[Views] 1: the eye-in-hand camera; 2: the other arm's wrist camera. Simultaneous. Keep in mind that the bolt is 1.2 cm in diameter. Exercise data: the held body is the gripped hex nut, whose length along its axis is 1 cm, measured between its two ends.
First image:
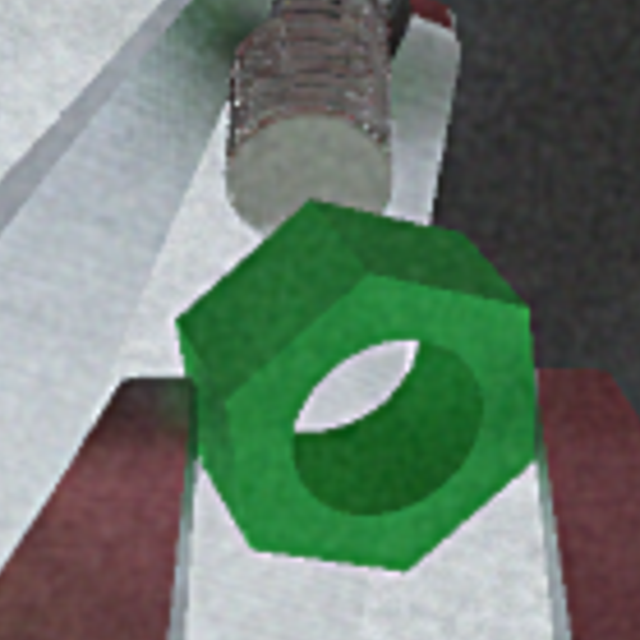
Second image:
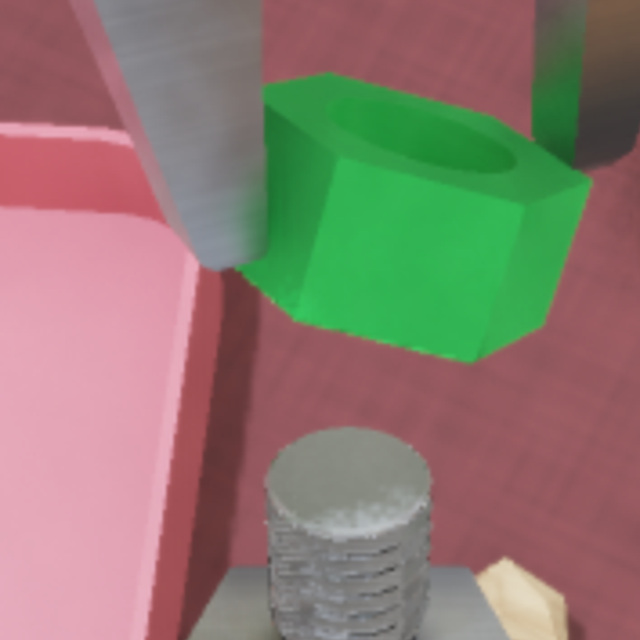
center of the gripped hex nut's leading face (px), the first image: (329, 347)
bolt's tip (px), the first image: (309, 183)
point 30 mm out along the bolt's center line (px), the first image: (307, 477)
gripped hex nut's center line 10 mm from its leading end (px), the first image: (387, 428)
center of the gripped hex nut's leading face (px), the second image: (376, 288)
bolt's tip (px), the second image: (348, 476)
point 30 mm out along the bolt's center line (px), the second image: (348, 87)
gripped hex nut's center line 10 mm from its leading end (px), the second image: (420, 137)
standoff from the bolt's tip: 16 mm
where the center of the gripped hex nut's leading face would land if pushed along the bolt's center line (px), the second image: (374, 482)
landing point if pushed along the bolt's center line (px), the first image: (329, 199)
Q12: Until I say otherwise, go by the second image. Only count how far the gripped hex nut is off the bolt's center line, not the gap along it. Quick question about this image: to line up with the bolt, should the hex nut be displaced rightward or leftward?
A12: It should be displaced leftward.
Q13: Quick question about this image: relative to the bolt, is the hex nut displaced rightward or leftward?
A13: It's displaced rightward.
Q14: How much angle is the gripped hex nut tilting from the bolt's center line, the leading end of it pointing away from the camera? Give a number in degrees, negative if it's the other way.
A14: -15
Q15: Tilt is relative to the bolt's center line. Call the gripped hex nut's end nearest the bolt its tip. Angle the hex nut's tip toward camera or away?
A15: away
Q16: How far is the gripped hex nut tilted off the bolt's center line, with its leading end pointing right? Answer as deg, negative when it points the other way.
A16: -15
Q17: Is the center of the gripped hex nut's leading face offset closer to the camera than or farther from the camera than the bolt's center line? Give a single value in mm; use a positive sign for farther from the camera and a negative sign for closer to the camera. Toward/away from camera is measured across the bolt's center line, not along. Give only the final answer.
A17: -1
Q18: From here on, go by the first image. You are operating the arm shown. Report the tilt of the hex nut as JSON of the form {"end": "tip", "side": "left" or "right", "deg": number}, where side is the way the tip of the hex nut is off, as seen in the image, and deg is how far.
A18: {"end": "tip", "side": "left", "deg": 20}
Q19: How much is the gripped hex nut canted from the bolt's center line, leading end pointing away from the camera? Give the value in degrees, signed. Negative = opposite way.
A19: 8
